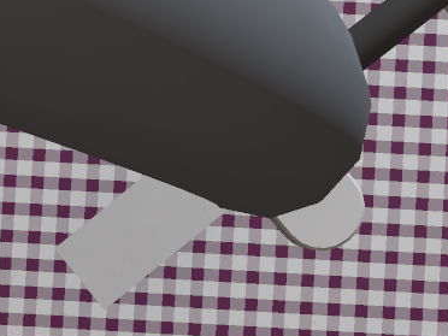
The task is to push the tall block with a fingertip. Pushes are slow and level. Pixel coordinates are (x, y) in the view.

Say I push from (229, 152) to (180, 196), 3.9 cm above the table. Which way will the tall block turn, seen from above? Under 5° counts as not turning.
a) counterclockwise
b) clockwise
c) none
c
